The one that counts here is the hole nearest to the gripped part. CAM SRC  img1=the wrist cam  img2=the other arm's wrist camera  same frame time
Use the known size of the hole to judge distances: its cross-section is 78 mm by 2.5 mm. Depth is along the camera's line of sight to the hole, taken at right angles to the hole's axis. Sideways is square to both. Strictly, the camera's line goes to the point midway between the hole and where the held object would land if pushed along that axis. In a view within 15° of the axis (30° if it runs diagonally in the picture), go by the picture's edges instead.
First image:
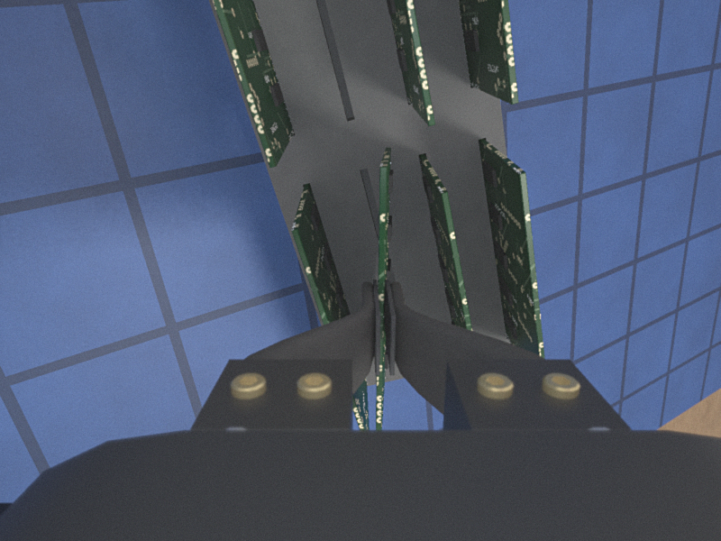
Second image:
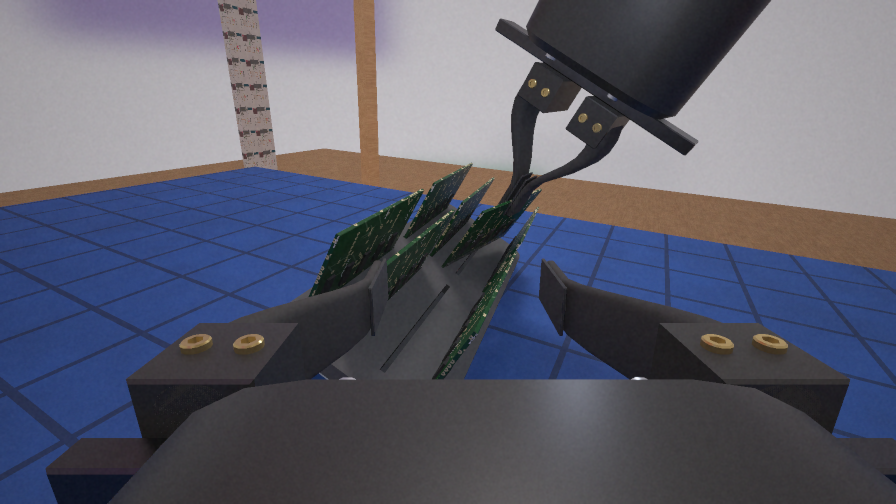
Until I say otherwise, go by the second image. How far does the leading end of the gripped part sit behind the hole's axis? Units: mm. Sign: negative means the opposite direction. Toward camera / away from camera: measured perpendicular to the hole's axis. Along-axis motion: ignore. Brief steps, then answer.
The second image: leading end at (476, 249), hole at (474, 251)
The first image: leading end at (385, 263), hole at (390, 273)
Let g be the gap along the axis, d the offset away from the second image's camera, and s the offset to the right in the second image
s ≈ 0.2 mm
In the second image it looks 1.8 mm out along the axis: 0.9 g + 0.43 d = 1.8
In the first image it looks -3.7 mm out along the axis: 0.46 g + 0.89 d + 0.09 s = -3.7
Solving: g = 5.3 mm, d = -6.9 mm
Final answer: -6.9
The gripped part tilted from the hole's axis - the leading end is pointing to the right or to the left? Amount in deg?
4 degrees left
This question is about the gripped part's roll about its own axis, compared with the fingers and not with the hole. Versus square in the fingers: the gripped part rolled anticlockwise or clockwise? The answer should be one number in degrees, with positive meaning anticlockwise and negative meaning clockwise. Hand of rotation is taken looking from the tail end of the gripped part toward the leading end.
0
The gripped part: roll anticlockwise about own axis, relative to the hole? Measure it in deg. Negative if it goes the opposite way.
-14
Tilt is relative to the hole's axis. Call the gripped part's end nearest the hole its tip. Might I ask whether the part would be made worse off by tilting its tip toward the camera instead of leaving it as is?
No
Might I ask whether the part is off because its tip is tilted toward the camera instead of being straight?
No
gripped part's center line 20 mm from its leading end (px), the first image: (383, 285)
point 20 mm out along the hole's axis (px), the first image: (395, 302)
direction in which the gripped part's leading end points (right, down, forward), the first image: [0.08, -0.34, 0.94]
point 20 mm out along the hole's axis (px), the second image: (489, 228)
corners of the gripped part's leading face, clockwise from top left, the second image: (442, 265), (501, 235), (502, 236), (444, 267)
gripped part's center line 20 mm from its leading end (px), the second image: (492, 228)
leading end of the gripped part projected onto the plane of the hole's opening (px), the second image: (472, 255)
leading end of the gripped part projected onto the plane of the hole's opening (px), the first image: (384, 257)
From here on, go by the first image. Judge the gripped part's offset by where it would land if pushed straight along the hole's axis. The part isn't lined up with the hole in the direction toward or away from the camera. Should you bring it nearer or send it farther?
Farther
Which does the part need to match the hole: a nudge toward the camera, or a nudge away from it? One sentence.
It needs a nudge away from the camera.
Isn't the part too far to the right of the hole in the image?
No
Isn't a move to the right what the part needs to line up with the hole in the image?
Yes
